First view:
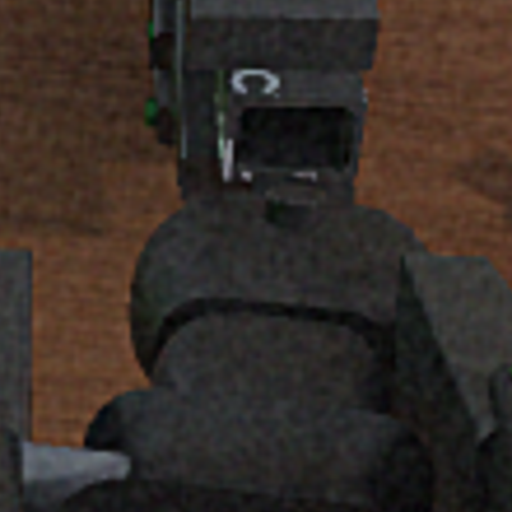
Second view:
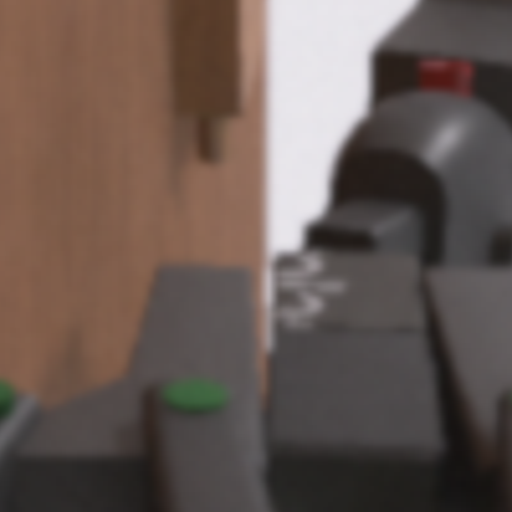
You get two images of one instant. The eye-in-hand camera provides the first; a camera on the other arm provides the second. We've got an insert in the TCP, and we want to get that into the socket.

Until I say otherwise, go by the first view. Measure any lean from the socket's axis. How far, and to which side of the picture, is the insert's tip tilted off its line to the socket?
6° to the right

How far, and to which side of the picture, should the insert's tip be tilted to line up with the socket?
6° to the left

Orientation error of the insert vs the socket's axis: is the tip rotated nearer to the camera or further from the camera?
Further

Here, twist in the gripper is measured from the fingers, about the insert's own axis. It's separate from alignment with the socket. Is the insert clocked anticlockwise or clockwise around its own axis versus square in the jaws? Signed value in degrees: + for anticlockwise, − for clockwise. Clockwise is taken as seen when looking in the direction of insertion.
-2

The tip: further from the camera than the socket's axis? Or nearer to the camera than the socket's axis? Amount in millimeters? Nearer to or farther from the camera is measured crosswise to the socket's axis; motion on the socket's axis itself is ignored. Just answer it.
0.4 mm further

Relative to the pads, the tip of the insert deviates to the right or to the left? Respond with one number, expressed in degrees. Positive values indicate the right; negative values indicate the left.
+10
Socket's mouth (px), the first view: [293, 140]
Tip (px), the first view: [301, 207]
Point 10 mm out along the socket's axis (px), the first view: [300, 188]
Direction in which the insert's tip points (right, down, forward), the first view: [0.17, -0.37, 0.92]
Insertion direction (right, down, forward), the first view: [0.00, -0.66, 0.75]
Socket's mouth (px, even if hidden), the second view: [341, 341]
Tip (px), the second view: [335, 288]
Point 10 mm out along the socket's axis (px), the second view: [340, 300]
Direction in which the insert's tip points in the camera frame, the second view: [-0.37, 0.17, -0.91]
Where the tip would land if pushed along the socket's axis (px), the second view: [336, 341]
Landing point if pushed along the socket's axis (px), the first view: [292, 143]
